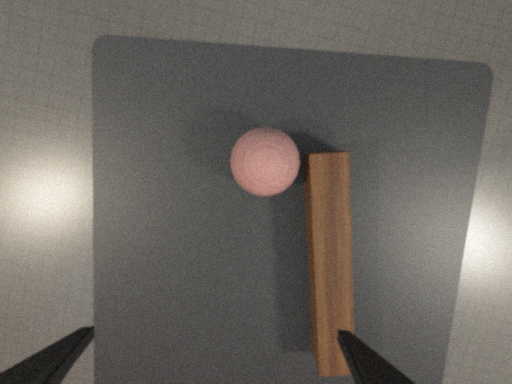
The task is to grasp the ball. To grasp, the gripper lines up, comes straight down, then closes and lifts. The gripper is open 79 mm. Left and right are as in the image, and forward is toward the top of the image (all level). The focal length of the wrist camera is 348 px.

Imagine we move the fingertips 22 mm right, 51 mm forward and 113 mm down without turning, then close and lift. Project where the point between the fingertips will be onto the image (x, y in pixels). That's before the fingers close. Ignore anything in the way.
(268, 155)

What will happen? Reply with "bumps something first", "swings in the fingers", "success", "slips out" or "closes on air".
closes on air

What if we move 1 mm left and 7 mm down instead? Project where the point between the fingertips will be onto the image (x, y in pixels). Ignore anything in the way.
(215, 321)

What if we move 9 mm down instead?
(219, 318)

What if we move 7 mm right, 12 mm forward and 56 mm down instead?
(242, 245)
